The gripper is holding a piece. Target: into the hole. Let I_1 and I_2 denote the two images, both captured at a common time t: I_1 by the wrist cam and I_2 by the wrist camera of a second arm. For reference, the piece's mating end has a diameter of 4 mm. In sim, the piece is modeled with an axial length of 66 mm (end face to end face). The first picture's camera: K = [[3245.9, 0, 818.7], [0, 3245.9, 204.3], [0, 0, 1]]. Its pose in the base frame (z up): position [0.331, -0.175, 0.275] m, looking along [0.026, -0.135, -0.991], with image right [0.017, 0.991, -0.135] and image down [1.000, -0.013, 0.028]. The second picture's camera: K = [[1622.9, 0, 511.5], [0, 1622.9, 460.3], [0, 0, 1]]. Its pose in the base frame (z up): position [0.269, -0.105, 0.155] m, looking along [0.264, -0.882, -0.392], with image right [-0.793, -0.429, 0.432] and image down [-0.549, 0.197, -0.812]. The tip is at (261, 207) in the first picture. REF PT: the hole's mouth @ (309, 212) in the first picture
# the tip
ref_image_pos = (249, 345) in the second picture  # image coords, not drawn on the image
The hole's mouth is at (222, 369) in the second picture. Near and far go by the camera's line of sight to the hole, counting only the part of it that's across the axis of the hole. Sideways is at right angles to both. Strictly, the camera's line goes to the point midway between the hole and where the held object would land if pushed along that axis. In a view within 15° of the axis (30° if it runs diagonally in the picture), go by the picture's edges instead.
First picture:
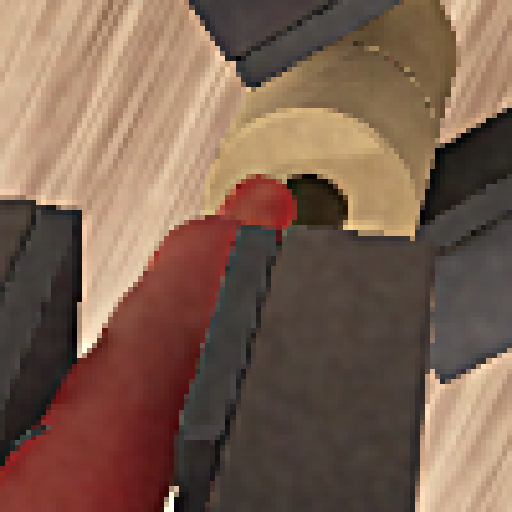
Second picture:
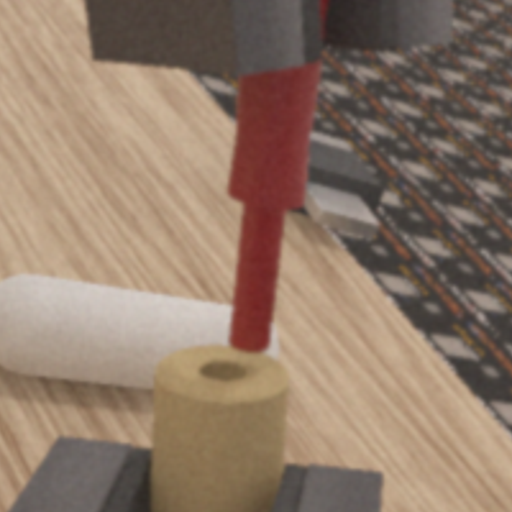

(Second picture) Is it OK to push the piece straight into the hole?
Not yet. Swing the piece's rear end 3 deg left, pivoting on its tip. Shift the piece 2.3 mm left and 1.4 mm toward the camera. Then push it straight in.
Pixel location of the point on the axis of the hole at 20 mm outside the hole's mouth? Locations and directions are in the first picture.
(268, 324)
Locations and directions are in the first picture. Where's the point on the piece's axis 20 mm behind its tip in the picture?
(198, 308)
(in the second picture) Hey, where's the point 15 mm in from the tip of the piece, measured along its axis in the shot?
(266, 194)
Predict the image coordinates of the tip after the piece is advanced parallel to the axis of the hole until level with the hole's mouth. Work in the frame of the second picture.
(247, 365)
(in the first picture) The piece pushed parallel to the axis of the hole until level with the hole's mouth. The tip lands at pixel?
(265, 196)
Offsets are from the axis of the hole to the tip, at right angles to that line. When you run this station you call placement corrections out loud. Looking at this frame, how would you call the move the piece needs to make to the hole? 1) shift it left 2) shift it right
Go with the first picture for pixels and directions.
2
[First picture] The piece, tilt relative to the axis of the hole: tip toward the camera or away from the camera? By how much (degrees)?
Away, 1 deg
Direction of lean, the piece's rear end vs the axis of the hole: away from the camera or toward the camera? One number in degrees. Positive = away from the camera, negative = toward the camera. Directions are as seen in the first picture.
-1
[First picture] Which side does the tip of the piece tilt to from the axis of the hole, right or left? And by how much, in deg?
Right, 3 deg
